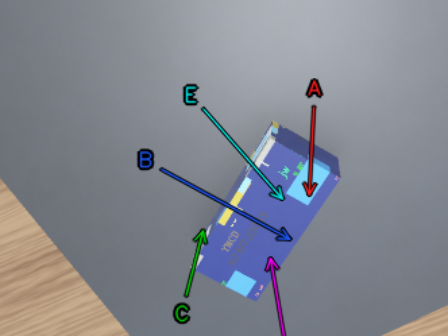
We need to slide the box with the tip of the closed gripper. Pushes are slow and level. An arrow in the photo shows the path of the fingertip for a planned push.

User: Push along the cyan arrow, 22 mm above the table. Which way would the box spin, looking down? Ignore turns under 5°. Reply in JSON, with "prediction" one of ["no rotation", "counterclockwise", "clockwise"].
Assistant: {"prediction": "clockwise"}
